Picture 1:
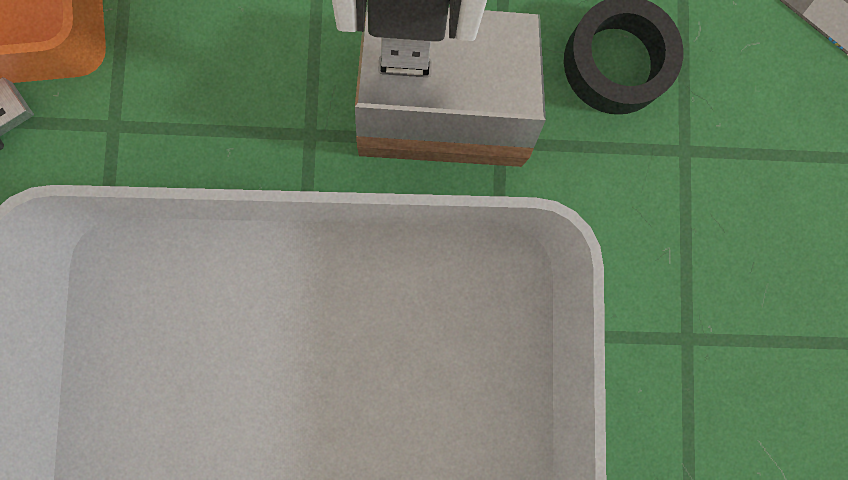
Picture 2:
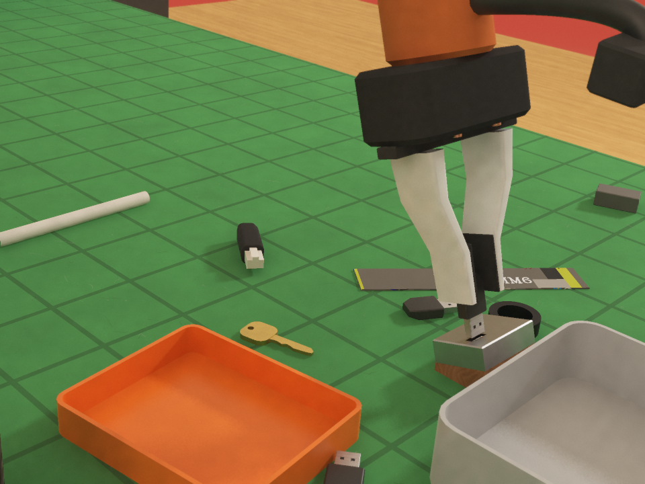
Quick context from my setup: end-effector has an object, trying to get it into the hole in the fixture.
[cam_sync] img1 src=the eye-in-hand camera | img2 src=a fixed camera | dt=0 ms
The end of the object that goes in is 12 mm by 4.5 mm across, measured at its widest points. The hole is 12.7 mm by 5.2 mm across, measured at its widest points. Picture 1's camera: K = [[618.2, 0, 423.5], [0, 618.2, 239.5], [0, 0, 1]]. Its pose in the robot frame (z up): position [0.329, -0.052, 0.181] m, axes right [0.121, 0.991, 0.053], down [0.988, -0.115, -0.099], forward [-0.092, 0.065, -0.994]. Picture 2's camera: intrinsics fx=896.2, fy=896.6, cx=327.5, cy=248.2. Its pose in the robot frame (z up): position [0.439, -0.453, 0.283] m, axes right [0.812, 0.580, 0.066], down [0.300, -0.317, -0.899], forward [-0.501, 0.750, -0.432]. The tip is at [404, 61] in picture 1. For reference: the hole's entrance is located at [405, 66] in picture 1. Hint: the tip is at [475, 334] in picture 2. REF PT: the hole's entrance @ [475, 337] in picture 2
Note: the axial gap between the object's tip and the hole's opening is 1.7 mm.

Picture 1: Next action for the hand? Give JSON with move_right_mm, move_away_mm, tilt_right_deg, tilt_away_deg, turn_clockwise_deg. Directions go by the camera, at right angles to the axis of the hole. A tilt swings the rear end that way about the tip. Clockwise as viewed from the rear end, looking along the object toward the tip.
{"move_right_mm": 0.1, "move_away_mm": 0.0, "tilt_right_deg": 0, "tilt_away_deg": 0, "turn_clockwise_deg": 0}

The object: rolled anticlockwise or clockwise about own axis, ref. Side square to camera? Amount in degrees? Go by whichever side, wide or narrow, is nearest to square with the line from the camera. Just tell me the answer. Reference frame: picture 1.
0.0°
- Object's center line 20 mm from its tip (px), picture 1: [408, 3]
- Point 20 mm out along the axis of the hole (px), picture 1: [408, 8]
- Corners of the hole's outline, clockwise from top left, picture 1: [381, 56], [429, 60], [428, 75], [380, 72]
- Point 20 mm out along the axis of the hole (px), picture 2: [471, 303]
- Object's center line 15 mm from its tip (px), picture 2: [472, 309]
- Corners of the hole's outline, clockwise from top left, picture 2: [465, 340], [478, 333], [486, 334], [472, 341]
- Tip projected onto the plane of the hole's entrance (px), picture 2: [475, 337]
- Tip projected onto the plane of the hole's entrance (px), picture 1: [404, 66]

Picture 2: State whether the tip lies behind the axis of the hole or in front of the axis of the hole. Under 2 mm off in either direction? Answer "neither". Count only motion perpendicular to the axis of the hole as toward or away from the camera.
neither

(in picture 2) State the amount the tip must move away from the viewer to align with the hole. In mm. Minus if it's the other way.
0.0
